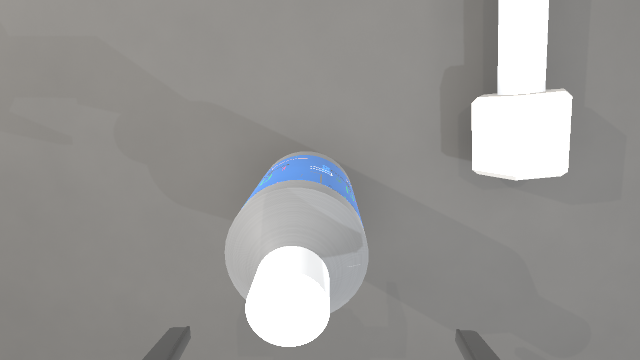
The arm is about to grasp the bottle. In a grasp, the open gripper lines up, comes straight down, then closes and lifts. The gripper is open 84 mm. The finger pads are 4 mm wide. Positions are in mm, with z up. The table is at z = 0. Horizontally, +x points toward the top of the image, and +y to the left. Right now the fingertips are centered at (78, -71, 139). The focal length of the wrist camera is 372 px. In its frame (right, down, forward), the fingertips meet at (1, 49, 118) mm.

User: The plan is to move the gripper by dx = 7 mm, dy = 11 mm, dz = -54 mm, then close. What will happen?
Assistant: It's held firmly, and lifts cleanly.

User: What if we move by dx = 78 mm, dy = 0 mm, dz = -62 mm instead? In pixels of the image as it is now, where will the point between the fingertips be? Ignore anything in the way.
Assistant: (324, 82)

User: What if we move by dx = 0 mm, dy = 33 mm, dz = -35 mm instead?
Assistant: (242, 279)

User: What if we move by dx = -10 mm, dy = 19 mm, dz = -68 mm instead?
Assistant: (284, 264)
